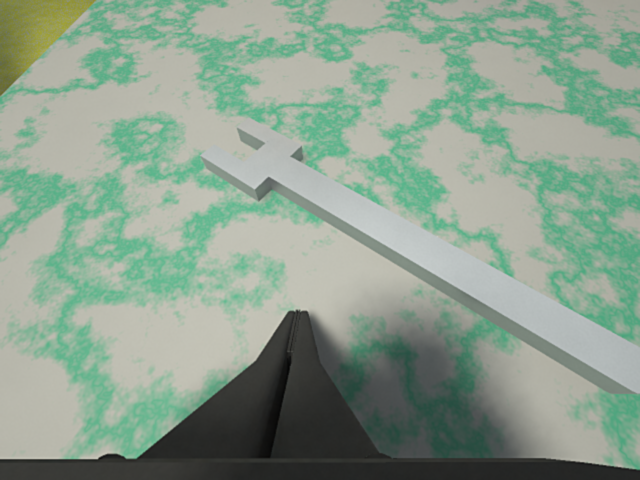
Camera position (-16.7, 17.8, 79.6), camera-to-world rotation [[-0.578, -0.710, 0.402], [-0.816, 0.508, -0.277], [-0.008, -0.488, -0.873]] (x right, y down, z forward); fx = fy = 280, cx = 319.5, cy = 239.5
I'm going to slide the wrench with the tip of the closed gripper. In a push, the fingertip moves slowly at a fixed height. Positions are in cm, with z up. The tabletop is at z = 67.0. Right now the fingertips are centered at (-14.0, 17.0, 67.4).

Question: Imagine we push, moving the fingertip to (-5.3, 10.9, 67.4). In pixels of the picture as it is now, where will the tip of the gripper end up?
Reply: (304, 147)

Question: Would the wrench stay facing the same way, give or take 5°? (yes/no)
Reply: no

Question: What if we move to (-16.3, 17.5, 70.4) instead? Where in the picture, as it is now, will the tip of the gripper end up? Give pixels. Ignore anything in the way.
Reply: (321, 375)

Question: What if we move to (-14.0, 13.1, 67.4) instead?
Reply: (370, 273)

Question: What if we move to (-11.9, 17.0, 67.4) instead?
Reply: (273, 286)

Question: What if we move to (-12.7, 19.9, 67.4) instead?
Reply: (224, 340)

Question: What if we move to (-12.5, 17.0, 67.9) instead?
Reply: (278, 293)

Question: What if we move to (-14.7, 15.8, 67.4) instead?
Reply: (332, 322)
